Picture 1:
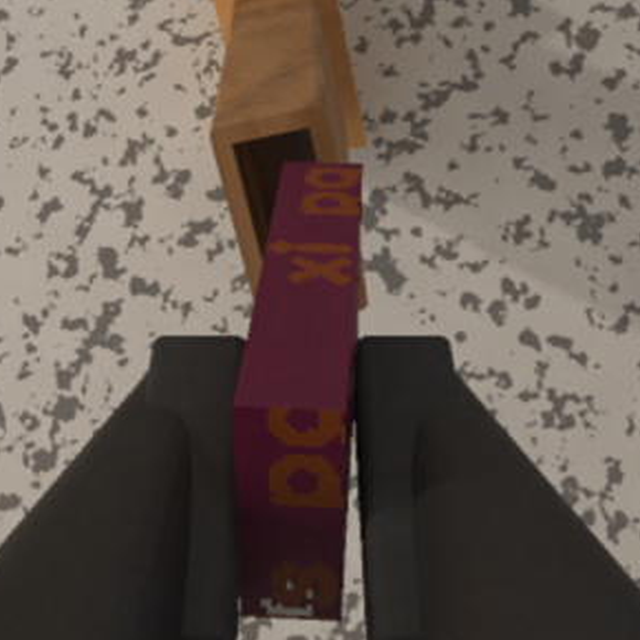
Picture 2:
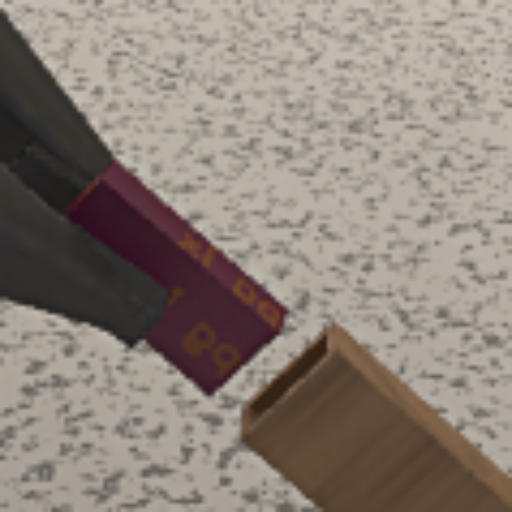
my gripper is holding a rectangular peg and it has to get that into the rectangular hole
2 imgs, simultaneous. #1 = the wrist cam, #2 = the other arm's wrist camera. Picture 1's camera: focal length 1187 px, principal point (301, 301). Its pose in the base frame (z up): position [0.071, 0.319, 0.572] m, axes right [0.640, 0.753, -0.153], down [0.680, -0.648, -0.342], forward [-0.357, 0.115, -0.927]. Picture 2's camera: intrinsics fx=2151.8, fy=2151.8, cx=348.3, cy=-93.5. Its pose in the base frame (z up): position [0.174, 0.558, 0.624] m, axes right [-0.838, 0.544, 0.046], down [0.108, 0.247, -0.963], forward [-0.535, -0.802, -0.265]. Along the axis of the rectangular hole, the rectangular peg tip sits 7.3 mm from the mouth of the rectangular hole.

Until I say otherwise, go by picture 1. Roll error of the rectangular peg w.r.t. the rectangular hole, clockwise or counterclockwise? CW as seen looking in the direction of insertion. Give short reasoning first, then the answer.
Across its tip, its midline runs from (284, 250) to (360, 253)
Matched to the rectangular hole, that would run from (285, 257) to (359, 245)
So it's rolled about 12° clockwise
Answer: Clockwise
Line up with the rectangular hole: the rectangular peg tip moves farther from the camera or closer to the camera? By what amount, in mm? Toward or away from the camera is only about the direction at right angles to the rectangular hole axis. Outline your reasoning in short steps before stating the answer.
Picture 1: tip at (322, 251), rectangular hole at (291, 222)
Picture 2: tip at (249, 354), rectangular hole at (287, 379)
Let g be the gap along the axis, d the offset away from picture 1's camera, and s the offset to the right in picture 1
s ≈ 2.4 mm
In picture 1 it looks 2.3 mm out along the axis: 0.39 g + 0.92 d - 0.03 s = 2.3
In picture 2 it looks 6.1 mm out along the axis: 0.95 g + 0.17 d - 0.28 s = 6.1
Solving: g = 7.2 mm, d = -0.5 mm
Answer: Farther, 0.5 mm
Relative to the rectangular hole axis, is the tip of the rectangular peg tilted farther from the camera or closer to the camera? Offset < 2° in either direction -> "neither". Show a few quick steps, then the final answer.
If it were straight, the rectangular peg would be seen about 24° from end-on
It's seen about 28° from end-on
Its rear end leans 28 - 24 = 4° farther from the camera, so its tip points closer to the camera
Answer: Closer
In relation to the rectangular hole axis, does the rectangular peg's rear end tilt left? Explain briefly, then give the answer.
Tip at (322, 251)
30 mm back along its center line: (292, 504)
If it were straight, that would be at (336, 477)
The difference has a component of 45.1 px left
At about 18.04 px/mm, that's 45.1 / 18.04 = 2.5 mm
Its rear end leans asin(2.5 / 30) = 5° that way, so its tip points right
Answer: Yes
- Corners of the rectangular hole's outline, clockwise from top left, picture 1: (231, 143), (309, 127), (347, 296), (274, 311)
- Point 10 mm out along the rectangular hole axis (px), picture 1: (291, 274)
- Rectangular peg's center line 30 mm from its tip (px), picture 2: (82, 209)
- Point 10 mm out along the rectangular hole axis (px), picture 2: (235, 333)
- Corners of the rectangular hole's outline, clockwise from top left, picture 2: (248, 405), (327, 331), (328, 353), (247, 428)
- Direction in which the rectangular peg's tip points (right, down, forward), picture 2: [0.74, 0.67, 0.11]
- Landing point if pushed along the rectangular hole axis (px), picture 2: (288, 388)
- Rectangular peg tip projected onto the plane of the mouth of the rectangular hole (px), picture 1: (320, 215)
